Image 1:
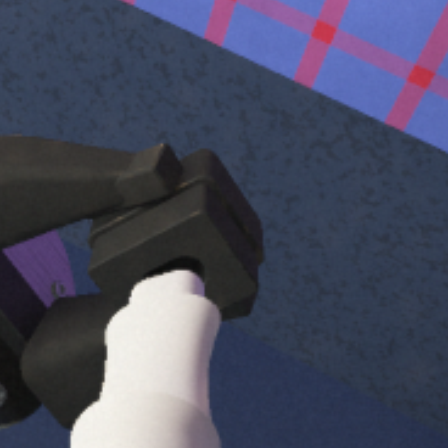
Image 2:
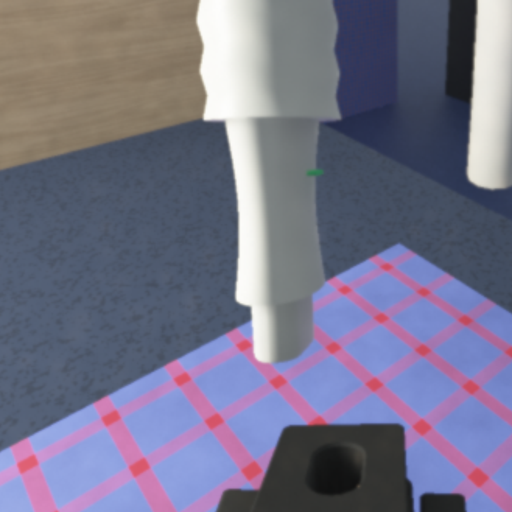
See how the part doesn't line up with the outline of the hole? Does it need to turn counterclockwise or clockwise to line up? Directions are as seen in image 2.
counterclockwise
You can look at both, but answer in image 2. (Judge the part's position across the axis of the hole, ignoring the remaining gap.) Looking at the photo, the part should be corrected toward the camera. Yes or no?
Yes
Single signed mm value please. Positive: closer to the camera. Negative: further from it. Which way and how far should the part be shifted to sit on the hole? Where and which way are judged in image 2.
7
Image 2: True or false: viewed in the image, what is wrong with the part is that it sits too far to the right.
False
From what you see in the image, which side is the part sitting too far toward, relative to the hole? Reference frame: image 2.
The left
